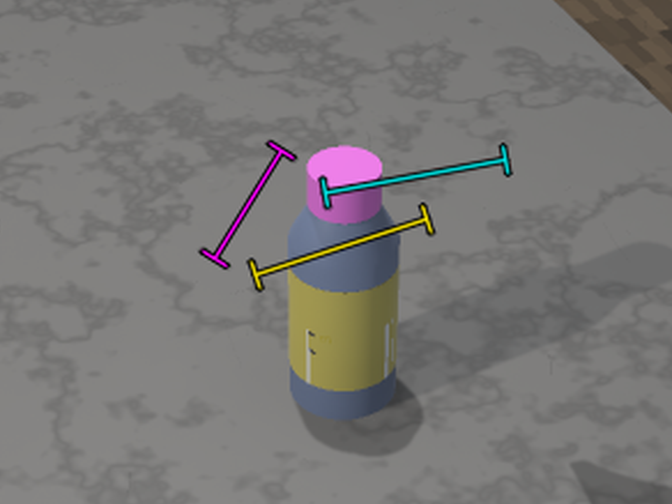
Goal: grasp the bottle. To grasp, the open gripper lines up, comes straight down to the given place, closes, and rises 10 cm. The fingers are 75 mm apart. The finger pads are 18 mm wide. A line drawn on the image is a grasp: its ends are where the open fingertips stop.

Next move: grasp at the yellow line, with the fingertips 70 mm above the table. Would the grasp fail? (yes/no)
no
